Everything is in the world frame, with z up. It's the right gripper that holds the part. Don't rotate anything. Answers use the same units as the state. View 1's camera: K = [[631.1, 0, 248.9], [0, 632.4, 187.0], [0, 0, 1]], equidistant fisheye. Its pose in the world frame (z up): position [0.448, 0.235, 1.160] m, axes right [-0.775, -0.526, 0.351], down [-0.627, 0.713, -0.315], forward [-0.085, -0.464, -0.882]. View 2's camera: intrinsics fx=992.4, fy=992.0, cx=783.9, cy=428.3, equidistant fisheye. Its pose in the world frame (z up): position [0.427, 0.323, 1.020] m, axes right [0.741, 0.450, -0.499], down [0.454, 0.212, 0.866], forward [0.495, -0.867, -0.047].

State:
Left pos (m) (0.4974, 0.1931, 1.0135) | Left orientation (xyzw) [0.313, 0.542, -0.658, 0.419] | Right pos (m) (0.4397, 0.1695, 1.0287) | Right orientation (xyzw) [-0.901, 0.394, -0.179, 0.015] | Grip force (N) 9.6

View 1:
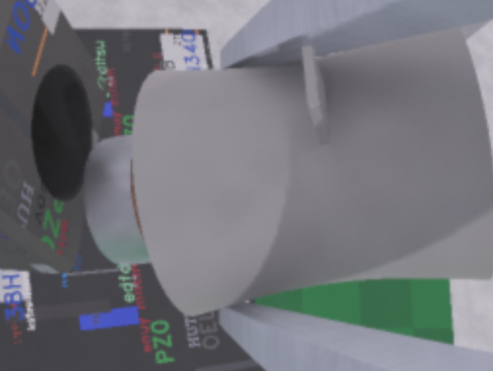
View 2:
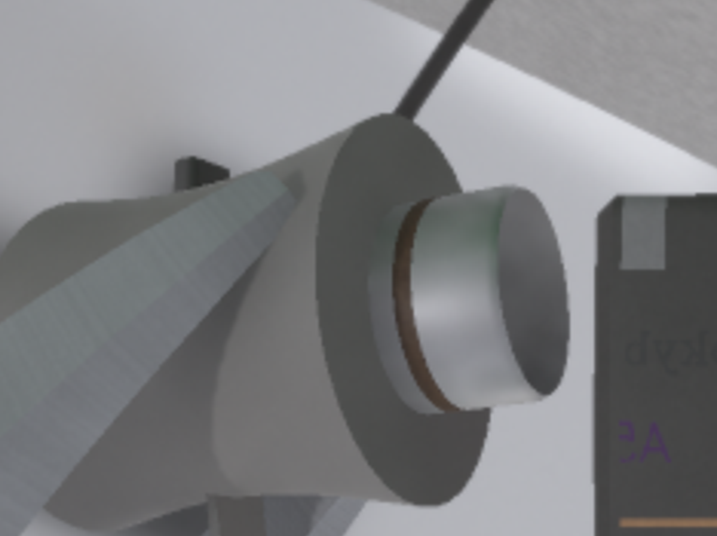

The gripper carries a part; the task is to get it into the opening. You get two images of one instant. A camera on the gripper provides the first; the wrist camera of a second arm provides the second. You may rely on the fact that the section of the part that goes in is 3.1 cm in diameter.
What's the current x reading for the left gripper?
0.4974 m

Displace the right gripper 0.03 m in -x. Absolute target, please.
(0.4097, 0.1695, 1.0287)

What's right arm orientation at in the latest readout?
[-0.901, 0.394, -0.179, 0.015]
